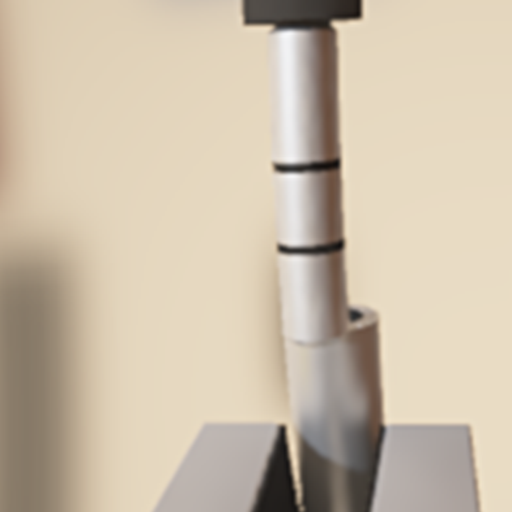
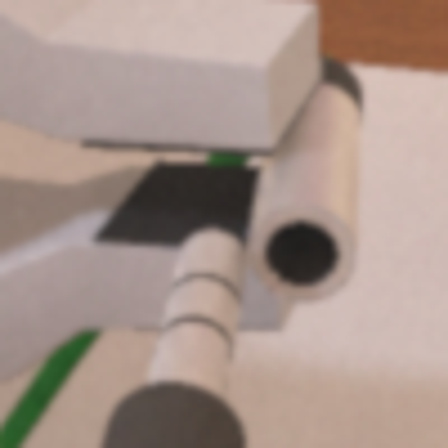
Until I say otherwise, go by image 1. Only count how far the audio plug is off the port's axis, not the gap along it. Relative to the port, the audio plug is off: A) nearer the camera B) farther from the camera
A

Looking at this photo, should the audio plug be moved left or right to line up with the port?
It should be moved right.
